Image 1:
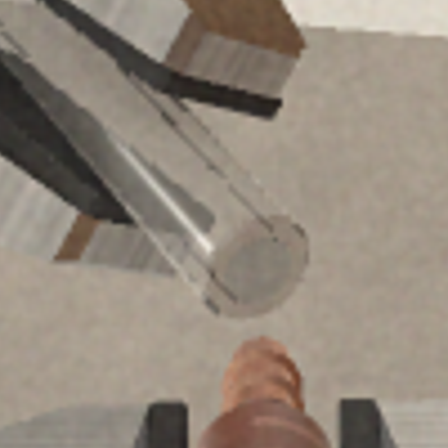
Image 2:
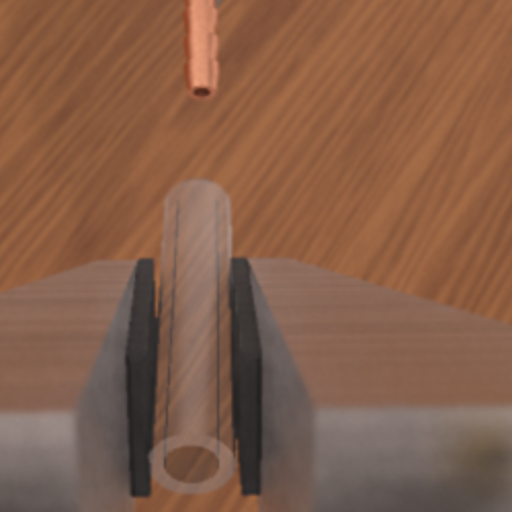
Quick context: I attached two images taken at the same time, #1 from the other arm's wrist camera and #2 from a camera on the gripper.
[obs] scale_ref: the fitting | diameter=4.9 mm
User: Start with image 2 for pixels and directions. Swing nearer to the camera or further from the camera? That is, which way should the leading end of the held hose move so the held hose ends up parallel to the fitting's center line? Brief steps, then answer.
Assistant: If it were straight, the held hose would be seen about 67° from end-on
It's seen about 34° from end-on
Its tail end leans 67 - 34 = 33° nearer to the camera, so its leading end points further from the camera
So: Nearer

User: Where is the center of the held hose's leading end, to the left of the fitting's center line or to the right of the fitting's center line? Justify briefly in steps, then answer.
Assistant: Leading end at x=197, y=205, fitting at x=201, y=92
Gap along the axis ≈ 16.7 mm
Pushed straight on, it lands at x=195, y=89
Its miss has a component of 6.3 px to the left
Scale that way ≈ 7.52 px/mm
Offset = 6.3 / 7.52 = 0.8 mm
So: Left

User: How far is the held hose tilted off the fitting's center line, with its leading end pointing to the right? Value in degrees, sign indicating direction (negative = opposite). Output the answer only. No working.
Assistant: 1
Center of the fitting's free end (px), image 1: x=262, y=366
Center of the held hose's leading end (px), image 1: x=257, y=271
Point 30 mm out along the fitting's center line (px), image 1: x=259, y=233
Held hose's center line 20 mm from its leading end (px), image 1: x=134, y=132
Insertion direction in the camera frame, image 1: [-0.01, 0.34, -0.94]
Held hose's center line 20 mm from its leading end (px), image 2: x=195, y=306
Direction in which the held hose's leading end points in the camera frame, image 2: [0.02, -0.59, 0.81]
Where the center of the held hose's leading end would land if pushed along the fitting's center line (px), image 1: x=258, y=349

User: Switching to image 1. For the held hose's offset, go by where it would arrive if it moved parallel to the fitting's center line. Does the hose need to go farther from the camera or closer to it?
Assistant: Farther from the camera, by 1.1 mm.

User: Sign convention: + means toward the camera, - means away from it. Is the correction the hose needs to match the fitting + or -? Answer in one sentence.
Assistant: The correction is -.
